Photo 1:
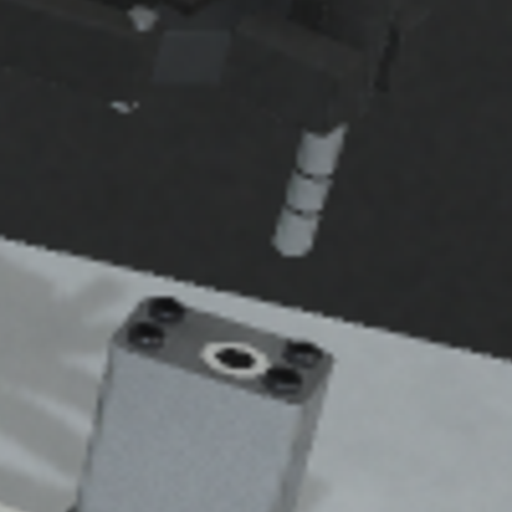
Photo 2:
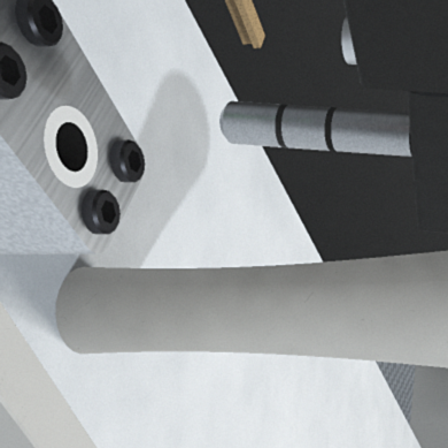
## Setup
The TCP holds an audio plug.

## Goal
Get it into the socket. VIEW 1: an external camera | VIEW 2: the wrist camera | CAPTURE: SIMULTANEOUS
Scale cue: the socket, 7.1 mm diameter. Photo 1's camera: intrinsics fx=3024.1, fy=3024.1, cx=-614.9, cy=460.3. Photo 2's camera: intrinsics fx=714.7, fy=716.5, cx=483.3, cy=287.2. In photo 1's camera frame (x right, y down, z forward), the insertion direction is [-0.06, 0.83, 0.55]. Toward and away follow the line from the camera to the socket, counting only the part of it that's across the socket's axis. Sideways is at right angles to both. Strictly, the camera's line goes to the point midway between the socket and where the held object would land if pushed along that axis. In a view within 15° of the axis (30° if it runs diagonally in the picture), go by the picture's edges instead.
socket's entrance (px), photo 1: [235, 359]
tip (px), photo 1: [290, 249]
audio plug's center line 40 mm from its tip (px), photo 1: [347, 53]
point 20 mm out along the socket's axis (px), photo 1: [259, 261]
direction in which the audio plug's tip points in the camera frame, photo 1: [-0.05, 0.77, 0.63]
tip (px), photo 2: [226, 122]
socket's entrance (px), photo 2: [72, 147]
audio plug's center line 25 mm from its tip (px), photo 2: [387, 133]
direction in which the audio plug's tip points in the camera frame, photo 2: [-0.99, -0.09, 0.11]
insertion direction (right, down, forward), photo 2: [-1.00, 0.01, 0.09]
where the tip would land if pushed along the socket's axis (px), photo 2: [104, 125]
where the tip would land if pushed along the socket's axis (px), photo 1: [266, 344]
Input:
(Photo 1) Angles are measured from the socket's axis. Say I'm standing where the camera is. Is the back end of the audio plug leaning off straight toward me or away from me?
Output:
Toward
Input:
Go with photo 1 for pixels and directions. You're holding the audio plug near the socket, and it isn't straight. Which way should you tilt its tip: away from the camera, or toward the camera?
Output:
toward
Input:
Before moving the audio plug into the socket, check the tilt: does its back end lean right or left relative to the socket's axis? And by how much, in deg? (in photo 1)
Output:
right, 2 degrees
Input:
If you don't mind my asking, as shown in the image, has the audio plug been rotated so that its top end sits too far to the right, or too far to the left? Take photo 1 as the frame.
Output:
Its top end sits 2° too far to the right.
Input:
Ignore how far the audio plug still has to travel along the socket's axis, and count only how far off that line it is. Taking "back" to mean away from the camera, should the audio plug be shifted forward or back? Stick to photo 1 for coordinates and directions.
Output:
forward
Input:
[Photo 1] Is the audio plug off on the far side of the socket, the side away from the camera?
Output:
Yes
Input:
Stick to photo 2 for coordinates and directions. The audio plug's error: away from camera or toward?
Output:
Away from the camera.
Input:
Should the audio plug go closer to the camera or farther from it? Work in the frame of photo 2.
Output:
Closer
